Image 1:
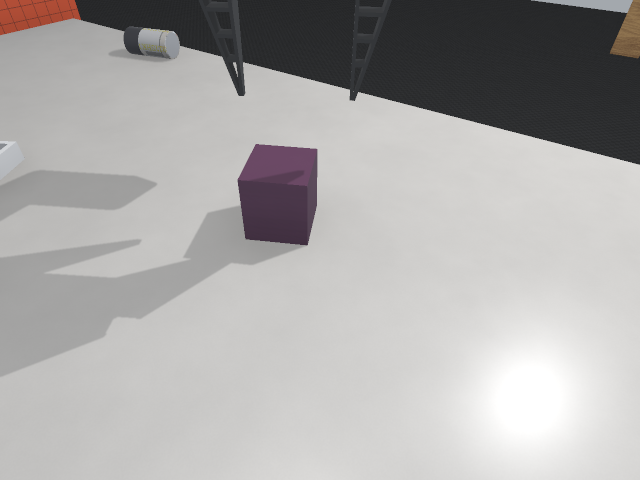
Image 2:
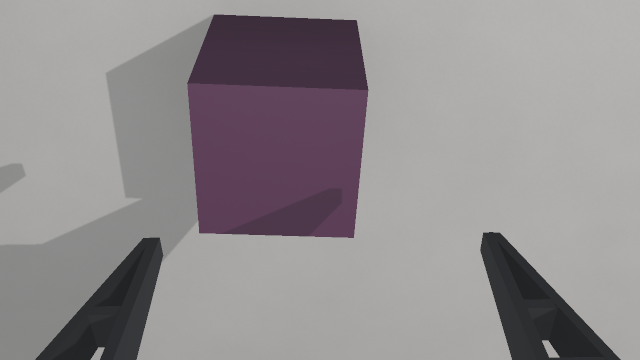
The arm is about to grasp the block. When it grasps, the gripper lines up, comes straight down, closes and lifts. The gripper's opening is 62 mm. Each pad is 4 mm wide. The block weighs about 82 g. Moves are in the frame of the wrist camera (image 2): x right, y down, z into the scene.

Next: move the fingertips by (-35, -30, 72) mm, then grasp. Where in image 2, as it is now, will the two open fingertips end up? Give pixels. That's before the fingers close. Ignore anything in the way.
(106, 123) and (307, 120)

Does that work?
No
